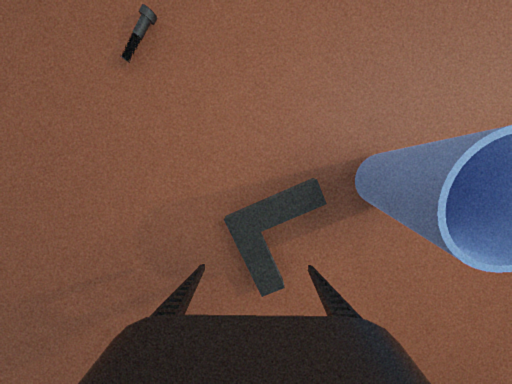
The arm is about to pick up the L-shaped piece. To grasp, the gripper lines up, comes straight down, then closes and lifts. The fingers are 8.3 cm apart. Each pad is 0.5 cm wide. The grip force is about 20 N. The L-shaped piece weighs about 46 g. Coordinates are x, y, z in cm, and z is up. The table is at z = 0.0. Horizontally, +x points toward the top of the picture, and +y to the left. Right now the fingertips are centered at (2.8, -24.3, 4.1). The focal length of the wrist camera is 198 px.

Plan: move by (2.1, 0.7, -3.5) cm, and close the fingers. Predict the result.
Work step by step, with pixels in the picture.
Open fingertips: (206, 227) and (292, 228)
Their height above the table: 0.6 cm
Way in: clear.
The fingers overlap it by 0.7 cm from their tips.
Width at the pads: 2.9 cm
Once gripped, the pads press on it about 25° from head-on.
Weight: about 46 g
Center of mass: (268, 231), 1.8 cm horizontally from the middle of where it's gripped
The pads can hold that.
Answer: It's held firmly, and lifts cleanly.

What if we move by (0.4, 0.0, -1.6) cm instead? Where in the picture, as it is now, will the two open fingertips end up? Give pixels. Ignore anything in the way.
(209, 253) and (303, 254)

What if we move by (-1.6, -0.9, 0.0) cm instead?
(216, 284) and (317, 285)

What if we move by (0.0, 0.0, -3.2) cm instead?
(213, 248) and (299, 249)

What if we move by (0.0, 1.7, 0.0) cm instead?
(184, 266) and (287, 267)

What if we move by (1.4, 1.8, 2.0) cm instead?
(170, 264) and (289, 265)

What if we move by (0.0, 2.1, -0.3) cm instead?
(179, 264) and (280, 265)
